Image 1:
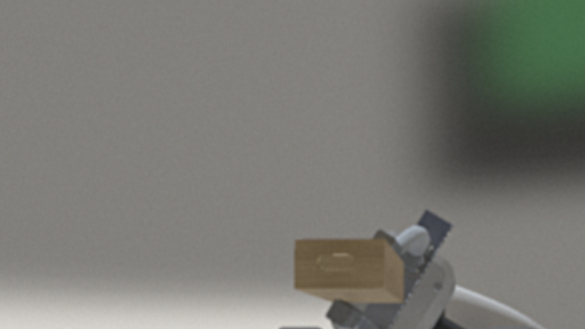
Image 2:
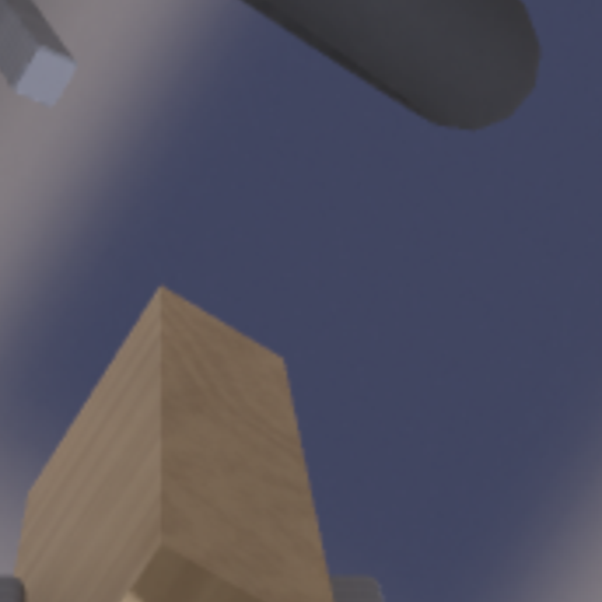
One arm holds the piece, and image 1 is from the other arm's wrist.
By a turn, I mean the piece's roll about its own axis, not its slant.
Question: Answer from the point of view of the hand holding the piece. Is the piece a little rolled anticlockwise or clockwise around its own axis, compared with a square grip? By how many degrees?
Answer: clockwise, 32°

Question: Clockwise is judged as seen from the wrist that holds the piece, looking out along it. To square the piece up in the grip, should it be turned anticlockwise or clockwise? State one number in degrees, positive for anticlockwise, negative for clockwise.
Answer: +32

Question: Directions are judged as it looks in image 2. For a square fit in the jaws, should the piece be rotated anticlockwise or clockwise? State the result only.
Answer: anticlockwise

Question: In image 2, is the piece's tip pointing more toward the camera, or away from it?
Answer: away
